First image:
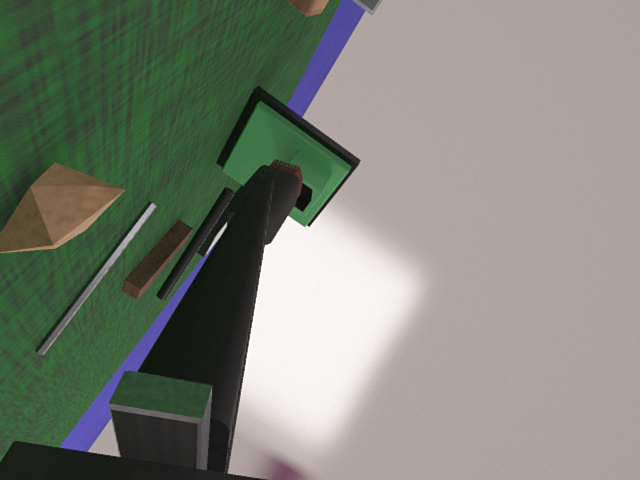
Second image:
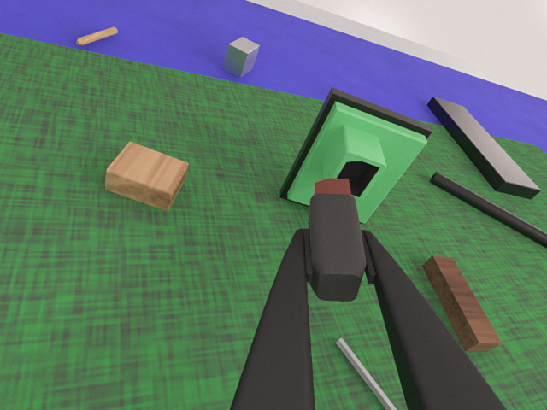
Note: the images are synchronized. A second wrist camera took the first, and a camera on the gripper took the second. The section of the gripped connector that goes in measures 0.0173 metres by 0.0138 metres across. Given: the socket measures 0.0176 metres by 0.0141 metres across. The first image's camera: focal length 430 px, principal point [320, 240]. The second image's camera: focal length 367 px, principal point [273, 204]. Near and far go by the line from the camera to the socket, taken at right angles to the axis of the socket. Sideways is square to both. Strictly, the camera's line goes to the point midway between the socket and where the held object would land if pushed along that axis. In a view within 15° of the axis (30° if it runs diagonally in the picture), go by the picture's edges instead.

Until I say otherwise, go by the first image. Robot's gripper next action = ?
Twist the gripped connector 21° clockwise, as seen from its back end. Move the gripped connector 8.3 mm right and 7.9 mm farther from the camera. Then push it straight in.
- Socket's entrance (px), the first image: [295, 192]
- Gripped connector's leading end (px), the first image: [285, 175]
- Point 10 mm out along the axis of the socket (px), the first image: [288, 202]
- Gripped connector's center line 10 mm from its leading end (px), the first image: [278, 185]
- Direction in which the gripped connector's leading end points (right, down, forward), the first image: [0.25, -0.55, 0.80]
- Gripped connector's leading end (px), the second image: [329, 193]
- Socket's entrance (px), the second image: [354, 178]
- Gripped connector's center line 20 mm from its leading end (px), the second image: [332, 227]
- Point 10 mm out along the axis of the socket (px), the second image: [357, 193]
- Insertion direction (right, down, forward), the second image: [0.06, -0.66, 0.75]
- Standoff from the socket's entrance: 5.2 mm
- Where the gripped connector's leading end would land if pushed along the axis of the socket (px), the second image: [329, 186]
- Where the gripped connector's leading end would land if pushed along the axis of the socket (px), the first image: [288, 170]
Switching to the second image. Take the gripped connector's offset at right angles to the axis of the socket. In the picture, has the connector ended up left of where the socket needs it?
Yes
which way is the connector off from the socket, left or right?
left
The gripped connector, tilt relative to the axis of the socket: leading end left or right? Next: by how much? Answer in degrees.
0°
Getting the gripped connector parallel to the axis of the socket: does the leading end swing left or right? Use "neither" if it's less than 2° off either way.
neither
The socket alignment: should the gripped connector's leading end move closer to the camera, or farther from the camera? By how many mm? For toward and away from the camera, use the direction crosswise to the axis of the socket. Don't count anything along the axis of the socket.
2.7 mm closer
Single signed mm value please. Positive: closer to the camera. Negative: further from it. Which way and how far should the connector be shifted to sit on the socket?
2.7
